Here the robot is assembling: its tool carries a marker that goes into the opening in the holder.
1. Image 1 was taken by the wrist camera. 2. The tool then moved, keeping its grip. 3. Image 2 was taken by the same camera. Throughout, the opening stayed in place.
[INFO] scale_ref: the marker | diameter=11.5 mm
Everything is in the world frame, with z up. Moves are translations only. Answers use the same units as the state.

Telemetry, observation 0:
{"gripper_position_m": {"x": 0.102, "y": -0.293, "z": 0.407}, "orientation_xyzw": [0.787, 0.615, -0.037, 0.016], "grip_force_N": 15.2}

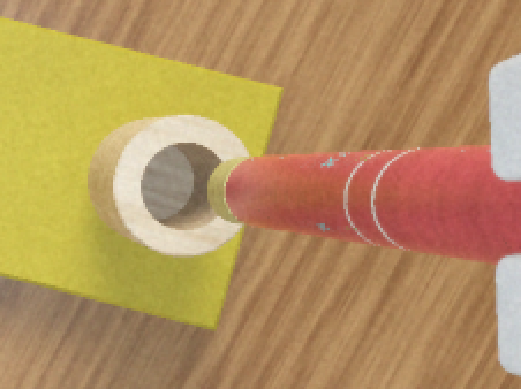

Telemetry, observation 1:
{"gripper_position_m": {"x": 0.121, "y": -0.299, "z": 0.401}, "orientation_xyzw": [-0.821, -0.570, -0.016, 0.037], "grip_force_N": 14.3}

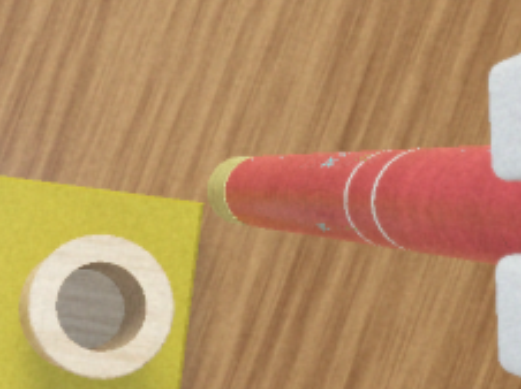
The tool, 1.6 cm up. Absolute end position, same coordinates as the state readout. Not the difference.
{"x": 0.121, "y": -0.299, "z": 0.417}
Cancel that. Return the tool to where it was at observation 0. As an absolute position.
{"x": 0.102, "y": -0.293, "z": 0.407}
